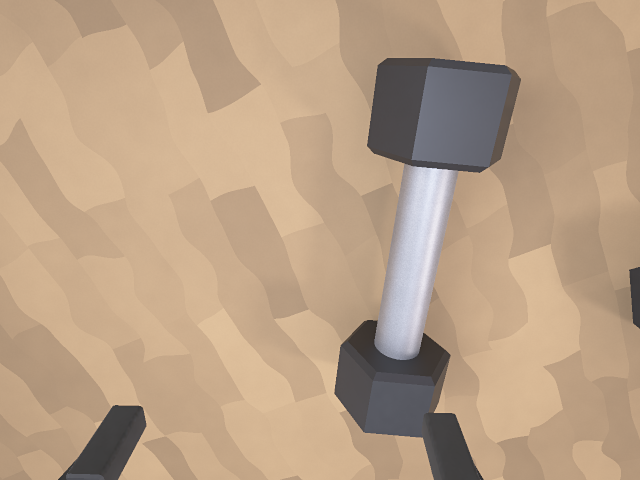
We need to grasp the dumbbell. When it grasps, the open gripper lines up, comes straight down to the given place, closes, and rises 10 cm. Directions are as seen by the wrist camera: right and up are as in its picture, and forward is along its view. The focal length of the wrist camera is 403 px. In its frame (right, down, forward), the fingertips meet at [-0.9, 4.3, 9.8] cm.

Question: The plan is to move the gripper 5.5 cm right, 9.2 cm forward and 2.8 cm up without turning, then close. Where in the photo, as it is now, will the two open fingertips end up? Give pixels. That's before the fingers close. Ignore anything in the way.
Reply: [346, 272] and [489, 274]

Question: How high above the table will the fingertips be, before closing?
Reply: 3.5 cm

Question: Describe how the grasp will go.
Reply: It slips out of the fingers as they lift.

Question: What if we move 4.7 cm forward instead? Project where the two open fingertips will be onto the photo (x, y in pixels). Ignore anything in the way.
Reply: [202, 358] and [388, 362]

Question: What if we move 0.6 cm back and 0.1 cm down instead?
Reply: [133, 431] and [429, 439]

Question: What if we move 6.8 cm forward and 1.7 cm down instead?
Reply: [217, 385] and [379, 389]
